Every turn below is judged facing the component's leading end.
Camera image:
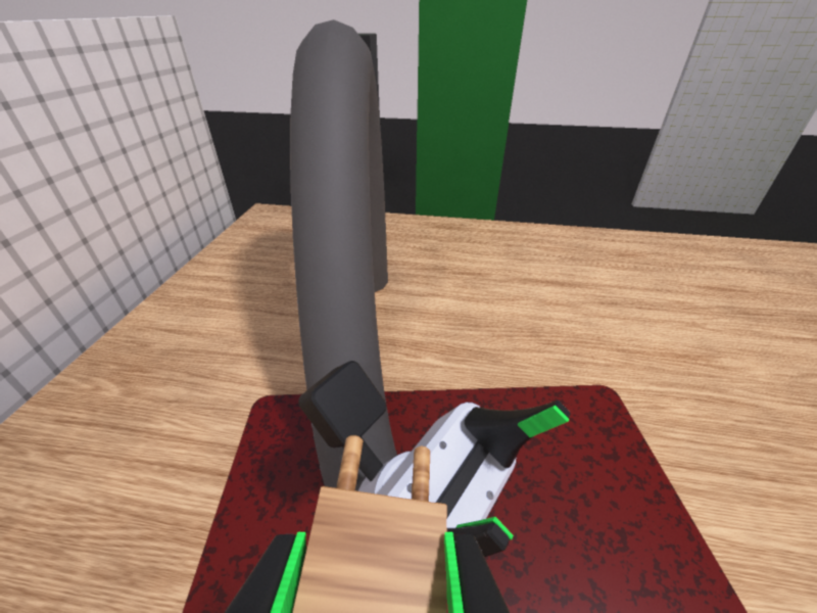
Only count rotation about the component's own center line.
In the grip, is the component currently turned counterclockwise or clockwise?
counterclockwise
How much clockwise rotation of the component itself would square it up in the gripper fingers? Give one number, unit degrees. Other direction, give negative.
11
